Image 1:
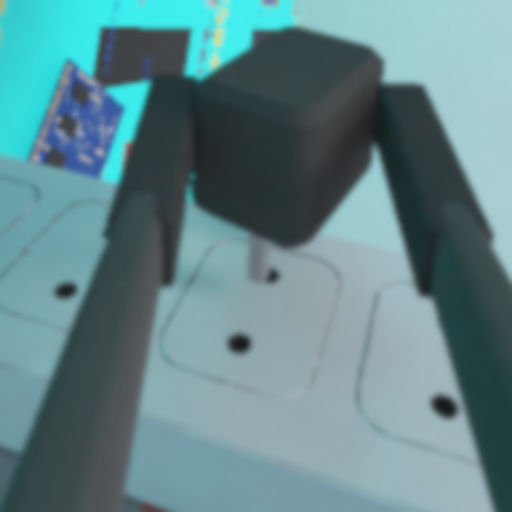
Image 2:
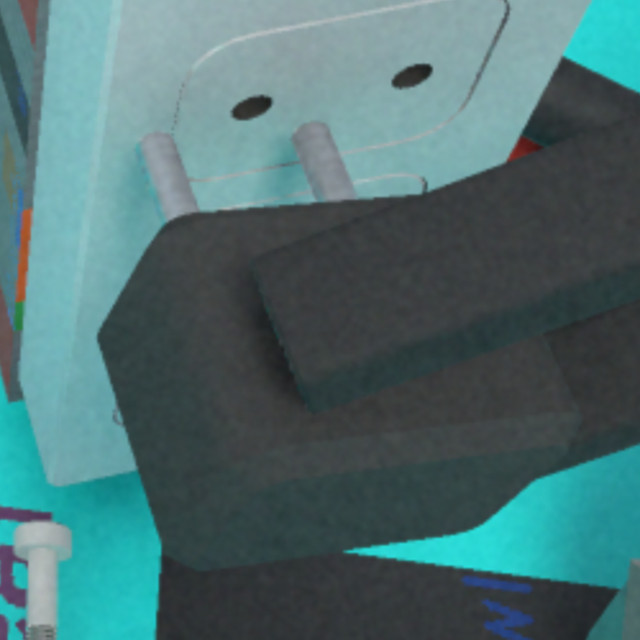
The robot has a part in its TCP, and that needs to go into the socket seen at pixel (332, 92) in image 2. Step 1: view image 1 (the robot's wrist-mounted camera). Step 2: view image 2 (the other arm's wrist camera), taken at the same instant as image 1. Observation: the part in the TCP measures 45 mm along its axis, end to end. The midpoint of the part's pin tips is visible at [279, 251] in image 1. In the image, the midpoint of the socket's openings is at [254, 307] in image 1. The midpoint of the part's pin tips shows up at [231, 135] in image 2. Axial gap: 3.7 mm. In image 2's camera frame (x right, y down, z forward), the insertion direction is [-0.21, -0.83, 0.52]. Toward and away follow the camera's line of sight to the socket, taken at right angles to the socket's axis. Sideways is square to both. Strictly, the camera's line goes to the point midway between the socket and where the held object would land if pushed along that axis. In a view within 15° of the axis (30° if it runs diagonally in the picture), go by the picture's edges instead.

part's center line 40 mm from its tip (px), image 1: [294, 83]
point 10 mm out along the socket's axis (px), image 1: [257, 266]
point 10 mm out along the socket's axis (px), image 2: [363, 165]
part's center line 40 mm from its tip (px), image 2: [359, 464]
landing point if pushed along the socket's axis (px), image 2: [221, 108]
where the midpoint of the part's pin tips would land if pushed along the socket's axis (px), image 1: [278, 265]

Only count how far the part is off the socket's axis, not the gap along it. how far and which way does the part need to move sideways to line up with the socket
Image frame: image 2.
12.0 mm right

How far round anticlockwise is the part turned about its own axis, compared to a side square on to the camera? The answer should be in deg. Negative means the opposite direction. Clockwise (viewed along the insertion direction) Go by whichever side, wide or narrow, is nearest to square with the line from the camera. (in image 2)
-31.7

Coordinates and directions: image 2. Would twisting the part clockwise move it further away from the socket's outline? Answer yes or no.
Yes

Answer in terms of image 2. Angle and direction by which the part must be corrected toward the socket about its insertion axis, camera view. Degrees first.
12.9° counterclockwise

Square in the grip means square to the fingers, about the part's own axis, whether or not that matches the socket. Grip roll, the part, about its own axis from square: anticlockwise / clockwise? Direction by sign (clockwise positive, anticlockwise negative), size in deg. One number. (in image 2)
30.4

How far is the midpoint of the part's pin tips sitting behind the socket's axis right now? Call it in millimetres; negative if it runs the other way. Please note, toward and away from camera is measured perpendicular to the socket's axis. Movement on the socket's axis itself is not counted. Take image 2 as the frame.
-5.8

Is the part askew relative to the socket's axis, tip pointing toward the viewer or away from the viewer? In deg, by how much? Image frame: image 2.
away, 1.0°

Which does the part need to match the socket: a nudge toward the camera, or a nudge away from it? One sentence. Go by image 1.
It needs a nudge toward the camera.

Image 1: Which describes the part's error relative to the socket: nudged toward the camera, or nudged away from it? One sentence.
It's nudged away from the camera.
